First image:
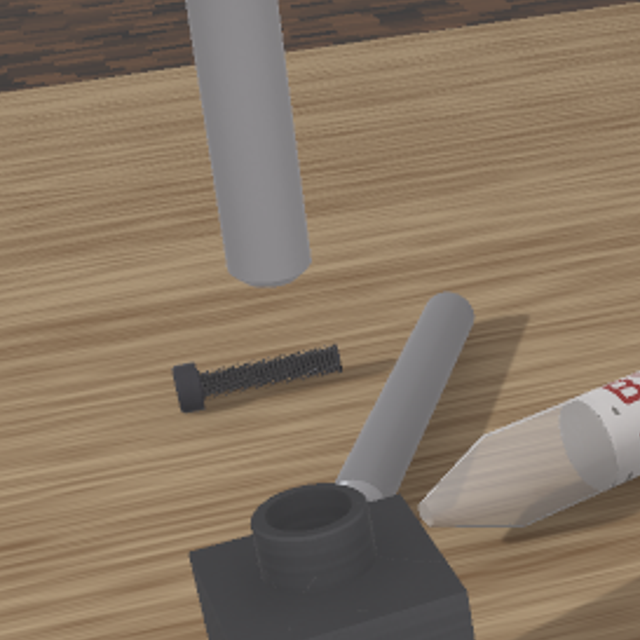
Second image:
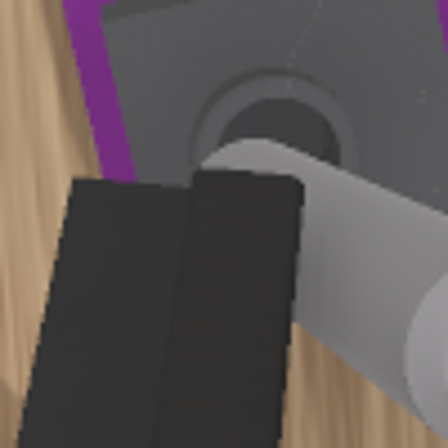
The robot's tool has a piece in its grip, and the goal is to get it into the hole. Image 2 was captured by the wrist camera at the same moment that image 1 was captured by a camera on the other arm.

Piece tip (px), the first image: (270, 274)
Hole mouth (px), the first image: (308, 509)
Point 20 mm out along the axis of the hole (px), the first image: (280, 369)
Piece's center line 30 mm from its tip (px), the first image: (238, 43)
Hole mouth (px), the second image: (278, 160)
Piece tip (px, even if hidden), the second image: (251, 202)
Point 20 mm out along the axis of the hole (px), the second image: (296, 192)
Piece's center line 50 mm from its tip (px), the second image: (384, 282)
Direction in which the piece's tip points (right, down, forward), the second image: [-0.24, -0.07, 0.97]
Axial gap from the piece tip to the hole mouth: 31.0 mm
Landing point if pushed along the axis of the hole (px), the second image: (230, 151)
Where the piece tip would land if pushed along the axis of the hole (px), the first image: (314, 493)

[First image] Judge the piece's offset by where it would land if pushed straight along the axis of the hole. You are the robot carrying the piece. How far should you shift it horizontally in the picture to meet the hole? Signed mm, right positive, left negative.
-1.1 mm

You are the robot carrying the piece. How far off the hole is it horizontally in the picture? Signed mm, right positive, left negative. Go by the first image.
+1.1 mm

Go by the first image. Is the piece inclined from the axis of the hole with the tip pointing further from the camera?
Yes

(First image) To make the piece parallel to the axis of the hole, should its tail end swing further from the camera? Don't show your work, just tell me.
Yes

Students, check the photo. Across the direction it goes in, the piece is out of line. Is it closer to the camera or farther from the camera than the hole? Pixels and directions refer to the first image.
Farther

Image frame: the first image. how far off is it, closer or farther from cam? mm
farther, 4.2 mm

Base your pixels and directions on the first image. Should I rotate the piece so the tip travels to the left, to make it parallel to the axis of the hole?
No

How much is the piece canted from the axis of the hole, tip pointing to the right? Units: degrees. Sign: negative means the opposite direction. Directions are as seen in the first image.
-3

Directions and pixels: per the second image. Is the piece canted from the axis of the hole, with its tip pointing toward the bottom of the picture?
Yes
